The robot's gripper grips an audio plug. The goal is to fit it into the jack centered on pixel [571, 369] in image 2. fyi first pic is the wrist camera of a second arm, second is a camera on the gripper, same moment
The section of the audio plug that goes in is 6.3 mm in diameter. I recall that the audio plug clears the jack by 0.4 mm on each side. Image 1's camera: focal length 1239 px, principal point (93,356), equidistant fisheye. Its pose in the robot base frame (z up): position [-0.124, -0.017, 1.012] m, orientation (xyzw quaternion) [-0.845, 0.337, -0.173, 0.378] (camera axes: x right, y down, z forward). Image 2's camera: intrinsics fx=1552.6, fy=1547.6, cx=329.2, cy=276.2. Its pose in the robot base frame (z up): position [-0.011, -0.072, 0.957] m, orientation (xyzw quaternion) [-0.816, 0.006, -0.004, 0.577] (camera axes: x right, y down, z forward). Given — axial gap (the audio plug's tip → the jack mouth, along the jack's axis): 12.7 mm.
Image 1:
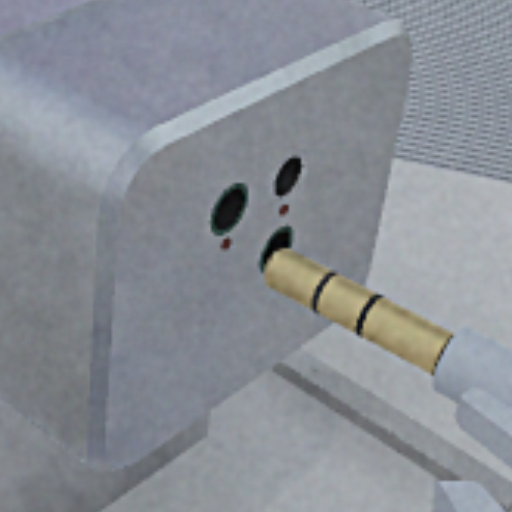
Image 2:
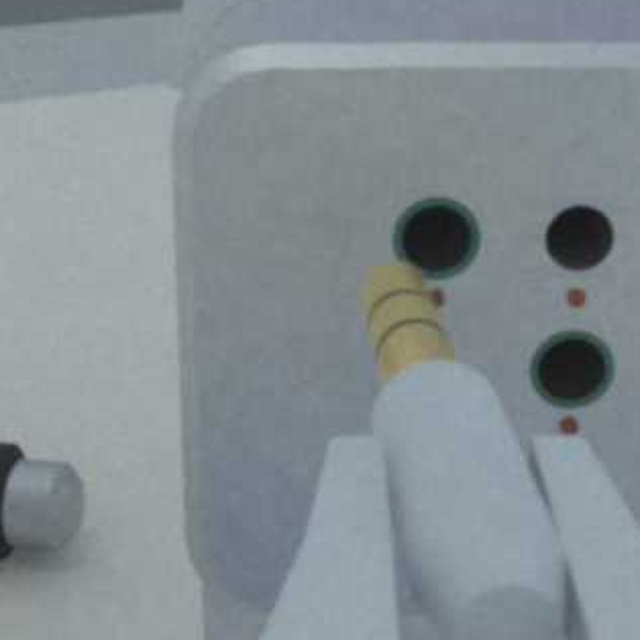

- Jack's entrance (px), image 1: (276,249)
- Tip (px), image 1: (272,264)
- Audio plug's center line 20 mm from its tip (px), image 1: (389,325)
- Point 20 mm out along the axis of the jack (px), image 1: (373,306)
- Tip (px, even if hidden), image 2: (392,290)
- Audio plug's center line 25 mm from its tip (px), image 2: (427,394)
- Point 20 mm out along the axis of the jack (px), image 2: (607,454)
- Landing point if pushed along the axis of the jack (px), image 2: (386,247)
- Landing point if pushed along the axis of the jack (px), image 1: (206,226)
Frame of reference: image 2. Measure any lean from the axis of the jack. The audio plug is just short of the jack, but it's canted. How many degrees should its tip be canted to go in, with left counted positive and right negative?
-3°
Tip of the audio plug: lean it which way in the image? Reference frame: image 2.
Right
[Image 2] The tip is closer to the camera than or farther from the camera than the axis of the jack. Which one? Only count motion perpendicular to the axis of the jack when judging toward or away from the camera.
Closer
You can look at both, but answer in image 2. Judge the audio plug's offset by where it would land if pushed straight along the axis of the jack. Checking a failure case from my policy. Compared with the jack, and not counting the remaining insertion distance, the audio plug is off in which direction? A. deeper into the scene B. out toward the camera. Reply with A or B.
B
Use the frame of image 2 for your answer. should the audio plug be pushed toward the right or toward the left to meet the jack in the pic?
toward the right
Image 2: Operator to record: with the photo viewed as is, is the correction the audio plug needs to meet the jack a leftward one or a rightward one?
Rightward
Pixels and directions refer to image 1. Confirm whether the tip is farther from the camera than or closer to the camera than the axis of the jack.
Closer
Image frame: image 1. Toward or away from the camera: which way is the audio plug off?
Toward the camera
